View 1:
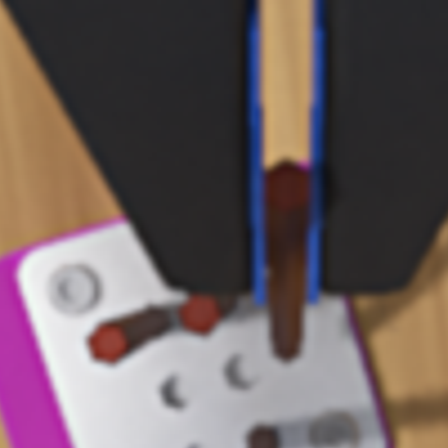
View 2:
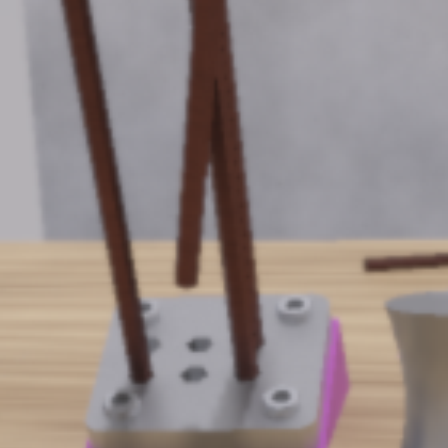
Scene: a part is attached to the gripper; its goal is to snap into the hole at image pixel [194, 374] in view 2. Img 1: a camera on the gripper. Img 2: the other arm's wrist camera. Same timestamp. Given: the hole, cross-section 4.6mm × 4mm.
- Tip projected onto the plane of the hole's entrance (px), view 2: (202, 398)
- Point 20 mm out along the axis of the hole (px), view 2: (178, 266)
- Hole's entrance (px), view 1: (241, 371)
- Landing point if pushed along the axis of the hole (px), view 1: (284, 339)
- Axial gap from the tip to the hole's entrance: 0.0211 m

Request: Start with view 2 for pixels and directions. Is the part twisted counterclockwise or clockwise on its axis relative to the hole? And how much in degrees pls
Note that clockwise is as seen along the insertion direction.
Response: Can't tell exactly from this view: somewhere between 33.0° clockwise and 1.0° clockwise. A closer look or another angle would help.

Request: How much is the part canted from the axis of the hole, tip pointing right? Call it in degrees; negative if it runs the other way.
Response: -10.2

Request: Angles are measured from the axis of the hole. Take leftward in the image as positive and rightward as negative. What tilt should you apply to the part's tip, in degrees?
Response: -10.2°
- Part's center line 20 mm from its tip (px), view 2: (194, 164)

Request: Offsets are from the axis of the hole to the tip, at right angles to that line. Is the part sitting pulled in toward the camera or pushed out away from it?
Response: Pulled in toward the camera, 6.3 mm.

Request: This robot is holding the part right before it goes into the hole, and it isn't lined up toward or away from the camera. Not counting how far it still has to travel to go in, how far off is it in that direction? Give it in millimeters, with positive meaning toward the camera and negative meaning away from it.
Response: +6.3 mm

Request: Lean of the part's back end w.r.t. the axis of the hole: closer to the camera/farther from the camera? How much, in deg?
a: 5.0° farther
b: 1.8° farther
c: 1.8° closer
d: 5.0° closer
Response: d

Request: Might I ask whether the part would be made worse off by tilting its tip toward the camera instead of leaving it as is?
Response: No
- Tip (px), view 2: (185, 282)
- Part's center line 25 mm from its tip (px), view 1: (286, 303)
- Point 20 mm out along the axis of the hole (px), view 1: (238, 382)
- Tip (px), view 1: (286, 346)

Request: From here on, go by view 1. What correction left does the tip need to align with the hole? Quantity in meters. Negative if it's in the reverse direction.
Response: +0.0051

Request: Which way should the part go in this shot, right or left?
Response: It should go left.
